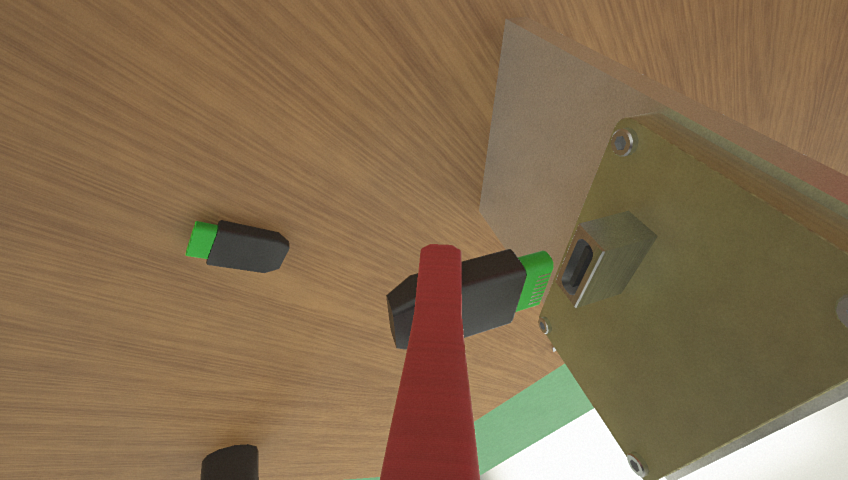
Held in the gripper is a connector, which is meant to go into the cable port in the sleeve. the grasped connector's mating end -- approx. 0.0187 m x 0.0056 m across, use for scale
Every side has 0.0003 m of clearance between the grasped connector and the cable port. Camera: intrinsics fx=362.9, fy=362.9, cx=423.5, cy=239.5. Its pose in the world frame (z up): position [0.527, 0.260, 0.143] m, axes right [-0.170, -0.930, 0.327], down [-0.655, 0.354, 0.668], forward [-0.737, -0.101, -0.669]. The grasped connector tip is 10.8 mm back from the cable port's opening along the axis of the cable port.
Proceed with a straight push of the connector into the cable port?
Yes. It's lined up and straight, so slide it straight in.
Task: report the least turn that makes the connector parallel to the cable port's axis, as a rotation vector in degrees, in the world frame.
[0, 0, 0]
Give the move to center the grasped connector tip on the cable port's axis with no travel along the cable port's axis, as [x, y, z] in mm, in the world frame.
[0.0, 0.0, 0.0]
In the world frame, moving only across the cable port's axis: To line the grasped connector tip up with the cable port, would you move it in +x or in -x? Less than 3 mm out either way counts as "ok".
ok
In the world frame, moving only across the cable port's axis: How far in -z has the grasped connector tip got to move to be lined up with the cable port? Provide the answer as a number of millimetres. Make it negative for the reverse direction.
0
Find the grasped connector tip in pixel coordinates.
(540, 278)
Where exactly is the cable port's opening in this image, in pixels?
(576, 268)
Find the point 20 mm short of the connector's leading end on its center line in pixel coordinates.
(470, 299)
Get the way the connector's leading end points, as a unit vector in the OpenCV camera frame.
[0.95, -0.23, 0.23]
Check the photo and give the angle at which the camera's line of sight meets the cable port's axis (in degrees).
56
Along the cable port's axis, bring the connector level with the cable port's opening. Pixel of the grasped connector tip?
(576, 268)
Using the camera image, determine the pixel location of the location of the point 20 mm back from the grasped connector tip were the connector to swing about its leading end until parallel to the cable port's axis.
(470, 299)
